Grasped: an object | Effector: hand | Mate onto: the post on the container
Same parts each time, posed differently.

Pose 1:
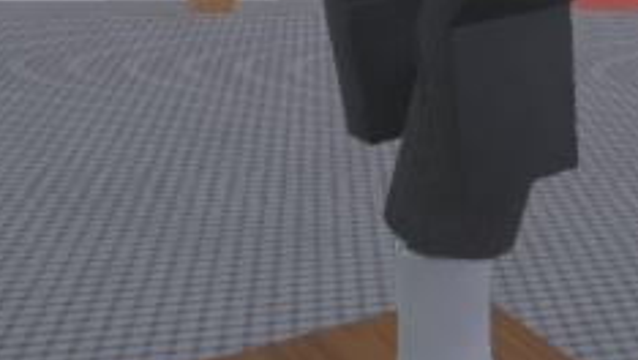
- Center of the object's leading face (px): (450, 226)

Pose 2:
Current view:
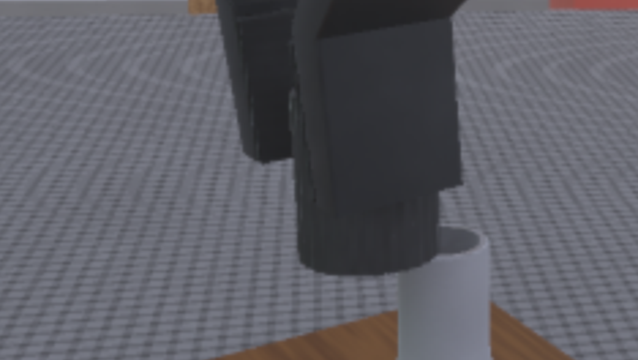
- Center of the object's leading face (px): (370, 251)
